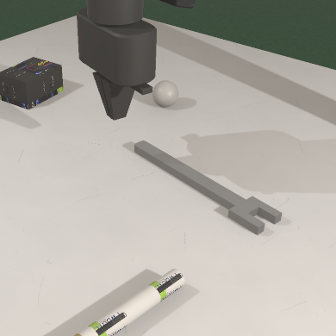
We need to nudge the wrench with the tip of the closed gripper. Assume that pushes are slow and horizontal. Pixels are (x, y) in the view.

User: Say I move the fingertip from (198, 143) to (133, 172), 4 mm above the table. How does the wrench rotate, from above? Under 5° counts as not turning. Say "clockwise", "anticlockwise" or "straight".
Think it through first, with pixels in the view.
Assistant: In the view, it goes mostly left.
The center of mass is at (203, 184).
The push's line passes above the center of mass.
Pushing left, above the center of mass, turns it counterclockwise.
Answer: anticlockwise
